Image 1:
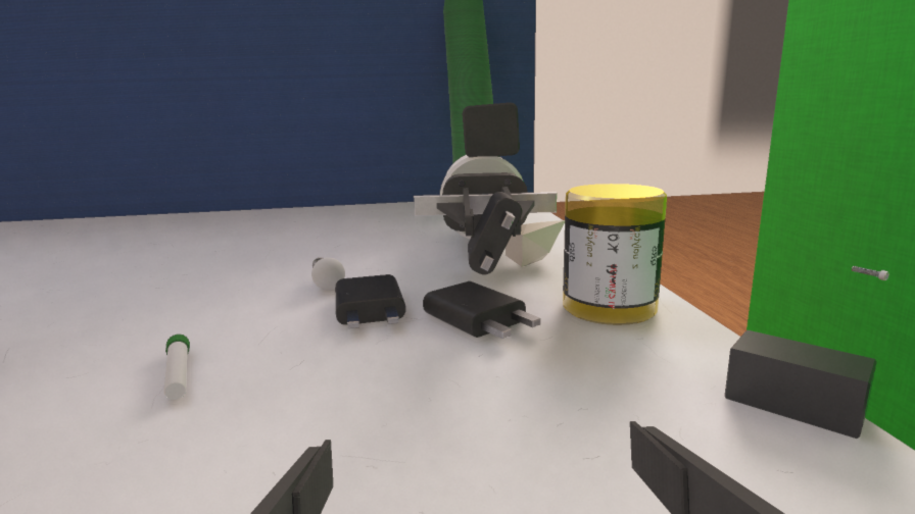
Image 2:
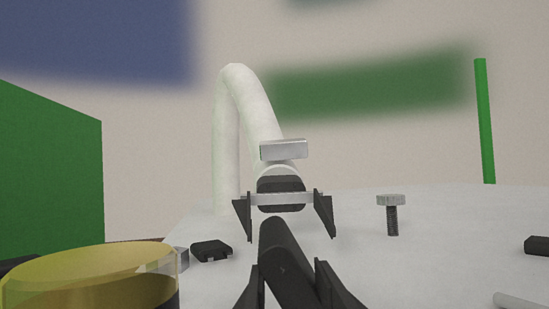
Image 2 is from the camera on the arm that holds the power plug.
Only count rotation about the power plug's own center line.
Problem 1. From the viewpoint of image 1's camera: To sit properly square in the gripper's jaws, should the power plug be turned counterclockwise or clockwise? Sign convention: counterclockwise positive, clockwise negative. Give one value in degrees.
27
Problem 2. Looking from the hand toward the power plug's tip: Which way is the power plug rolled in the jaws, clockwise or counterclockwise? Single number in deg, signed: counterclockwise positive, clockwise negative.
27
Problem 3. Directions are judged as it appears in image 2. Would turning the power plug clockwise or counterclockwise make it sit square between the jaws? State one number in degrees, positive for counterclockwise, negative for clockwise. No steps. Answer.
-27
